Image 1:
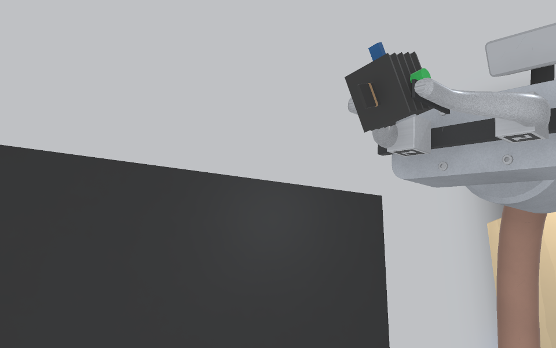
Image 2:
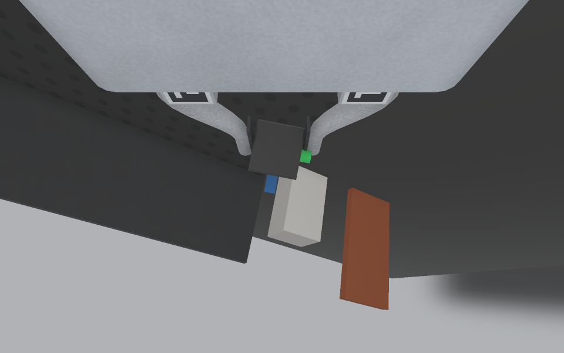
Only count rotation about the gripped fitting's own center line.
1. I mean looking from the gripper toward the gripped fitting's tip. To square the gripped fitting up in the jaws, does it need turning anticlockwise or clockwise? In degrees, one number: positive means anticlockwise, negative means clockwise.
+11
